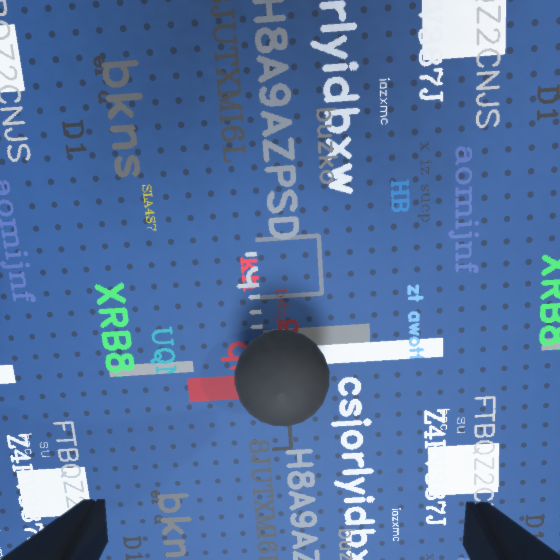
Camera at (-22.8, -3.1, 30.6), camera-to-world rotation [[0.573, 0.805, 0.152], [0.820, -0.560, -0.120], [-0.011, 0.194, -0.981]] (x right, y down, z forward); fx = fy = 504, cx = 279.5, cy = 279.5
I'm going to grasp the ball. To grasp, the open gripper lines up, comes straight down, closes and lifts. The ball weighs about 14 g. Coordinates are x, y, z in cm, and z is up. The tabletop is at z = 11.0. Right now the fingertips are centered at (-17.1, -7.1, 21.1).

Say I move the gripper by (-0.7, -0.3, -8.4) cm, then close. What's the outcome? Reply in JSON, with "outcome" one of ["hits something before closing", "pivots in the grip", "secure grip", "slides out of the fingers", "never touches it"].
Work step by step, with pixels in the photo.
Open fingertips: (167, 359) and (368, 360)
Their height above the table: 1.7 cm
Way in: clear.
The fingers overlap it by 1.8 cm from their tips.
Width at the pads: 3.5 cm
Once gripped, the pads press on it head-on.
Weight: about 14 g
Center of mass: (282, 377), 0.7 cm horizontally from the middle of where it's gripped
The pads can hold that.
Answer: {"outcome": "secure grip"}

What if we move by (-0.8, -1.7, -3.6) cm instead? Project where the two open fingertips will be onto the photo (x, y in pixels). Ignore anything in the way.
(87, 445) and (353, 446)
